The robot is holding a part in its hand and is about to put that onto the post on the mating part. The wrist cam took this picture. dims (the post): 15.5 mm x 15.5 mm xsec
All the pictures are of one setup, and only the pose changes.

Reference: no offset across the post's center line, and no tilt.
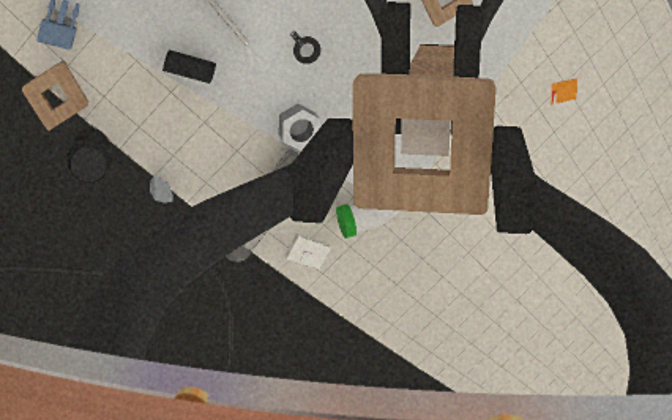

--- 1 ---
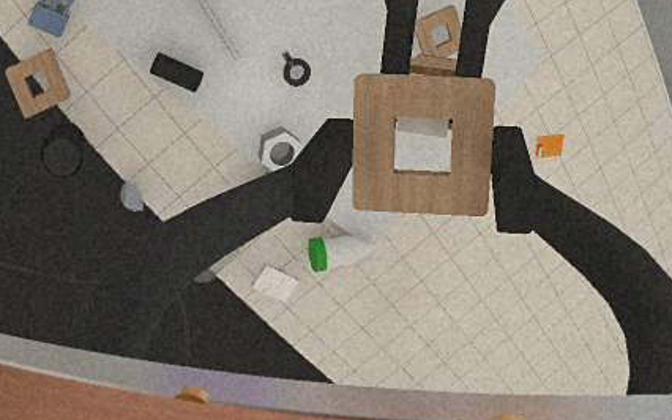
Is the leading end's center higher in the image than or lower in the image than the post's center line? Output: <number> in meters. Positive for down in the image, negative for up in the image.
0.0101
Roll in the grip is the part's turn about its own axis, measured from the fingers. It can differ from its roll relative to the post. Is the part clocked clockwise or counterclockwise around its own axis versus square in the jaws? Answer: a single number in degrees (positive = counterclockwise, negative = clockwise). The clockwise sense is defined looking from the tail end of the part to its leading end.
0
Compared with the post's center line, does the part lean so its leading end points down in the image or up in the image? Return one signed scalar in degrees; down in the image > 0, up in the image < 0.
-1
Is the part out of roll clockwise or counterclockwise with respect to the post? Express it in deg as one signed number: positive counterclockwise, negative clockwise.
5
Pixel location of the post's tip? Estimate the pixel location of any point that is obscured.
[424, 109]
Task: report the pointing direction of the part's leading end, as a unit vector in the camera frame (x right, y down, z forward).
[0.01, -0.27, 0.96]

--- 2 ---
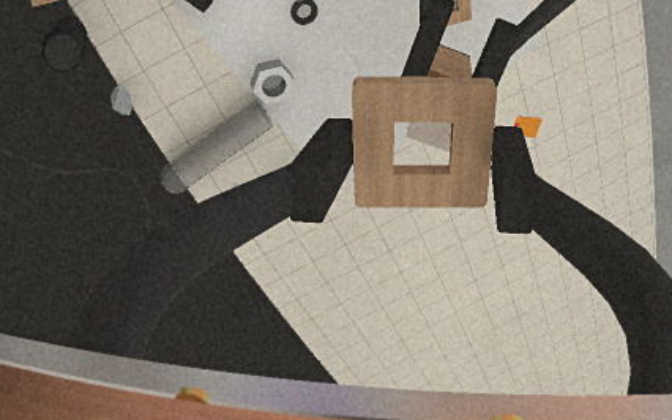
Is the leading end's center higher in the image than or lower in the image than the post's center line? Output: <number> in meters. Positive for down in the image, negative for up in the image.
0.0001
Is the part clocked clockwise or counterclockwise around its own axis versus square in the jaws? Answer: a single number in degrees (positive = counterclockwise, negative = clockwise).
-1
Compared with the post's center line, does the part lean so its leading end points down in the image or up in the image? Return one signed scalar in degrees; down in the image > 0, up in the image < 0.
-11
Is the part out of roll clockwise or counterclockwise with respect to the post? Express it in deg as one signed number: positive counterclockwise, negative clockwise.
18
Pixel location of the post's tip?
[434, 123]
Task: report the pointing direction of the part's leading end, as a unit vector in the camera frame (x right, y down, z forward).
[-0.09, -0.52, 0.85]

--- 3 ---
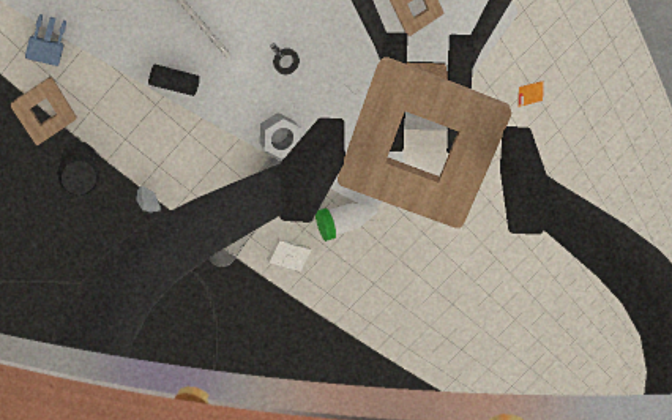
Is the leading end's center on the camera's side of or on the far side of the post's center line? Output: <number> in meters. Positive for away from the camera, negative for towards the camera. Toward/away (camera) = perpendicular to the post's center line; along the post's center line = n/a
-0.0133
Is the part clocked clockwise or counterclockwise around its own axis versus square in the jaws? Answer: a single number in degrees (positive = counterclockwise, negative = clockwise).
-19
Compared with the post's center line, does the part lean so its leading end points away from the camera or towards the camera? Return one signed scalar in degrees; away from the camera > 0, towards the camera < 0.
0
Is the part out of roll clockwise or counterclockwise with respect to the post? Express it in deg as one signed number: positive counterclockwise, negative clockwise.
-19
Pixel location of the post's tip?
[425, 150]
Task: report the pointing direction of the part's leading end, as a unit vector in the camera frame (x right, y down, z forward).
[0.02, -0.37, 0.93]
